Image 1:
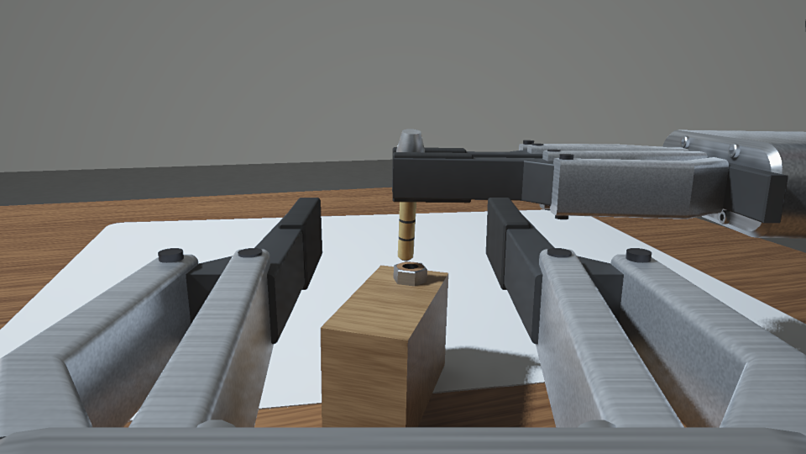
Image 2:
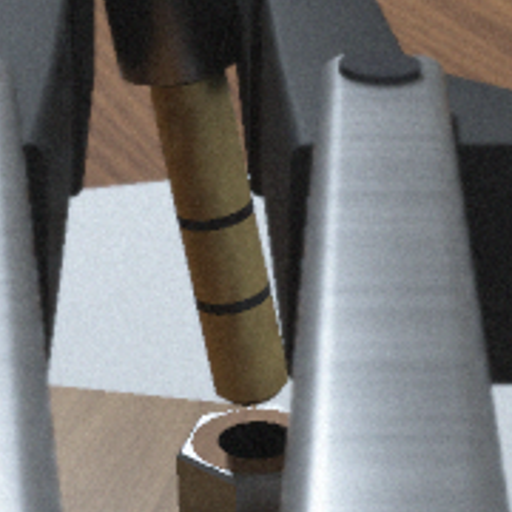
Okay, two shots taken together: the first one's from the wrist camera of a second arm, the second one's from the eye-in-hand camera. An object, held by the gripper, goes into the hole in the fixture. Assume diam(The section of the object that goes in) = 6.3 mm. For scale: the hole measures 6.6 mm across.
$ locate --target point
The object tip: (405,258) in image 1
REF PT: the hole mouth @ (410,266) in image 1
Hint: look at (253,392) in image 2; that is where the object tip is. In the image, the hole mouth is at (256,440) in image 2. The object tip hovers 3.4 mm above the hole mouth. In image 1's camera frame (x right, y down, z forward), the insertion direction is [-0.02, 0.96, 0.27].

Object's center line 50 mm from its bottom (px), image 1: (411,135)
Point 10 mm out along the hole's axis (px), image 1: (411,242)
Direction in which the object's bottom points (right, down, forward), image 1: [-0.04, 0.91, 0.42]
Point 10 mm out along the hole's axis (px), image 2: (253,330)
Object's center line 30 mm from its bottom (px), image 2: (183,61)
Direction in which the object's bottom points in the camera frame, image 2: [0.20, 0.94, 0.28]
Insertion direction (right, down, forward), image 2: [0.04, 0.96, 0.27]
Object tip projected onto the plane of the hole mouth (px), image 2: (255,428)
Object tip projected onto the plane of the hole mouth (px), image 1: (405,266)
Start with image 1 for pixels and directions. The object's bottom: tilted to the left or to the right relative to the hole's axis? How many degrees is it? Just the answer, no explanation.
Left, 1°
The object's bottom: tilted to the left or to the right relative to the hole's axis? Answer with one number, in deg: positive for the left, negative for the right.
1
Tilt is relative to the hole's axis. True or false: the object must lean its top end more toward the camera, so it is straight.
False
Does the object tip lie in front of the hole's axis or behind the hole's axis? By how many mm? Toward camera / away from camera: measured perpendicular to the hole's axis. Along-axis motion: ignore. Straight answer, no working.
In front, 0.1 mm
